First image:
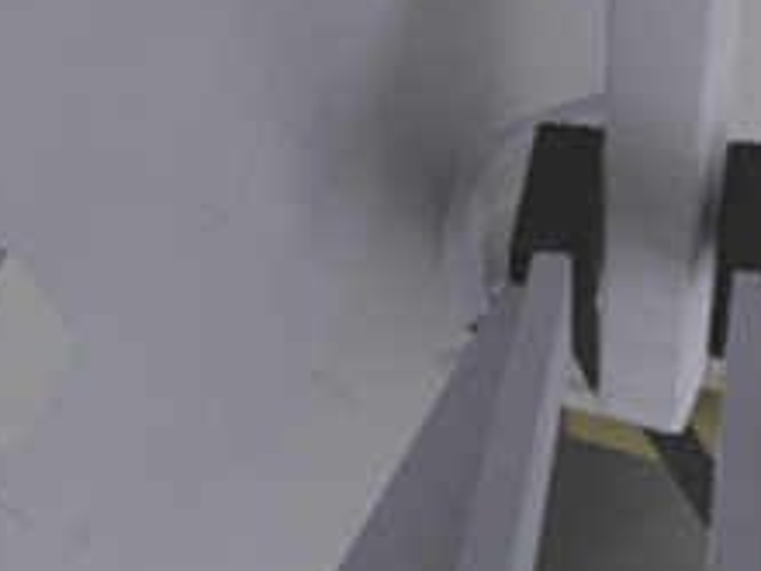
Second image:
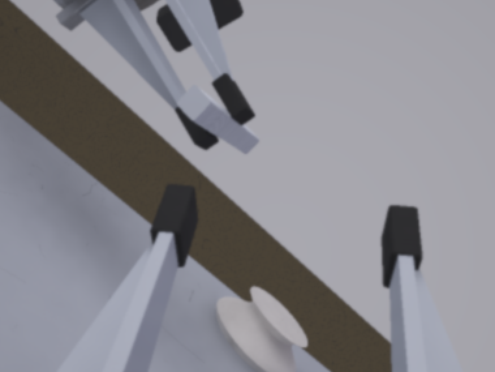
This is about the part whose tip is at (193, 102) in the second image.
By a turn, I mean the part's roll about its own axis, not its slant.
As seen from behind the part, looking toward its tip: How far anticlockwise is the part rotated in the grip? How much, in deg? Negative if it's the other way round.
-12

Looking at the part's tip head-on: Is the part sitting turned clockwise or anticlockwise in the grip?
Anticlockwise

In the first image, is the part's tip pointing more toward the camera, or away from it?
Away

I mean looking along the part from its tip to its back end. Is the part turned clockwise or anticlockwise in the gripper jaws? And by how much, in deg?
Anticlockwise, 12°
